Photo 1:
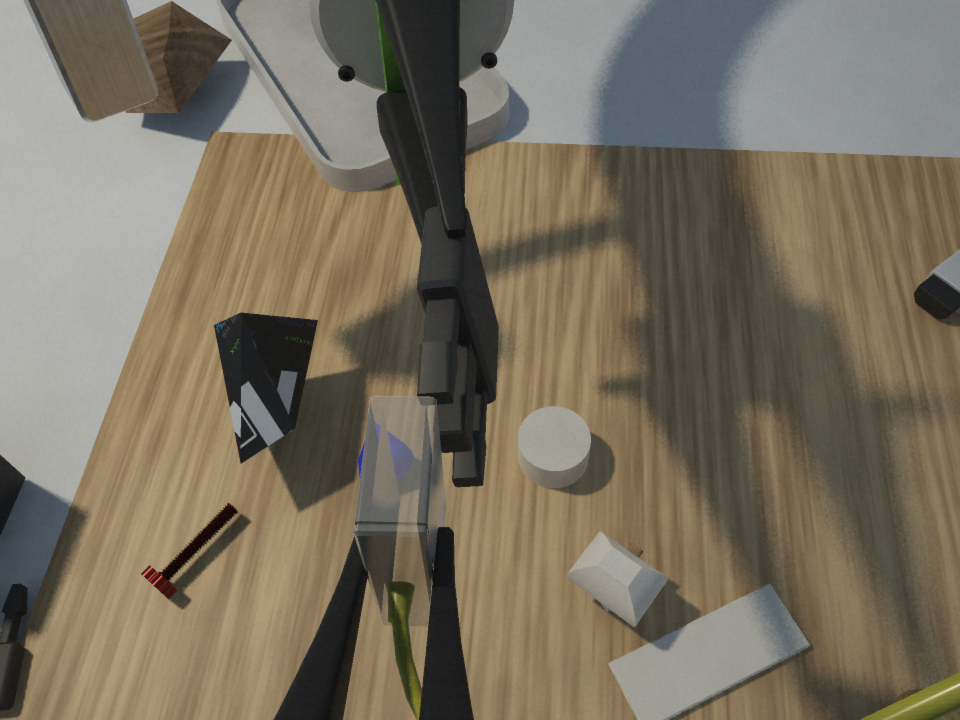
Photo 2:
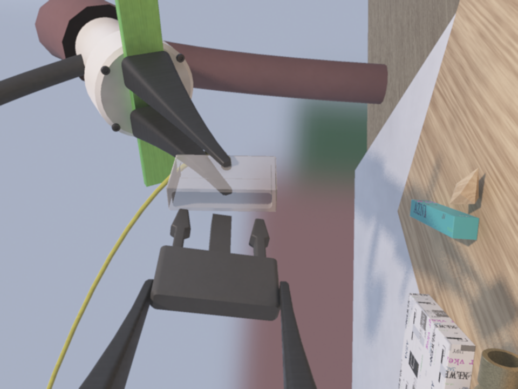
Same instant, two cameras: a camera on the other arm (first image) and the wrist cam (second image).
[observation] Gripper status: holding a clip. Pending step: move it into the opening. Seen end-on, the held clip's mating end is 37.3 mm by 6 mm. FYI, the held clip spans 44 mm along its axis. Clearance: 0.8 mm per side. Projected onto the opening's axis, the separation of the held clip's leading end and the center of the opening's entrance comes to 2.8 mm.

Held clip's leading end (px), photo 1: (452, 443)
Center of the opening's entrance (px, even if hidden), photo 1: (412, 456)
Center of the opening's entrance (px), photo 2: (222, 200)
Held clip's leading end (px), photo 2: (221, 219)
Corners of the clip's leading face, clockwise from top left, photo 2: (179, 208), (264, 219), (261, 230), (177, 220)
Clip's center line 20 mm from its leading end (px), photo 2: (219, 255)
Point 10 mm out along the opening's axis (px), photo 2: (219, 216)
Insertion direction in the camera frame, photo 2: [0.01, -0.57, 0.82]
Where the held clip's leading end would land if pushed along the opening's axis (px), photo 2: (221, 215)
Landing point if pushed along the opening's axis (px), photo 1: (451, 456)
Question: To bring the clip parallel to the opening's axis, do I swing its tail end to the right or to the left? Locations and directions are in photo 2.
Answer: Left
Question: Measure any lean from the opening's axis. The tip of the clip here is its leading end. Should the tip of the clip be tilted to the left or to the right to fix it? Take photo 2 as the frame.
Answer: The tip should be tilted to the right.
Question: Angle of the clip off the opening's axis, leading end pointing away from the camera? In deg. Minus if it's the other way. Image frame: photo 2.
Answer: 0
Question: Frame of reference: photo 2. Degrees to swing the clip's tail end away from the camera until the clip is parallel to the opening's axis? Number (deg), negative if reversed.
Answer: 0
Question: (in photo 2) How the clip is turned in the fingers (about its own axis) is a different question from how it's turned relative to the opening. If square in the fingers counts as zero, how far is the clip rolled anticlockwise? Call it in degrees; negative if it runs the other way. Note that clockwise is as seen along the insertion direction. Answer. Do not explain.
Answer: -10
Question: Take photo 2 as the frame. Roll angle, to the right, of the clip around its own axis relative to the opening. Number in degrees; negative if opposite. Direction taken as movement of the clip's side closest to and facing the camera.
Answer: 10
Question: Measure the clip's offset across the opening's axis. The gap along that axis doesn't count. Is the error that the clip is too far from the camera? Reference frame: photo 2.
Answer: Yes
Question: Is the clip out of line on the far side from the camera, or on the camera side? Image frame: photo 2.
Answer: On the far side from the camera, 7 mm.
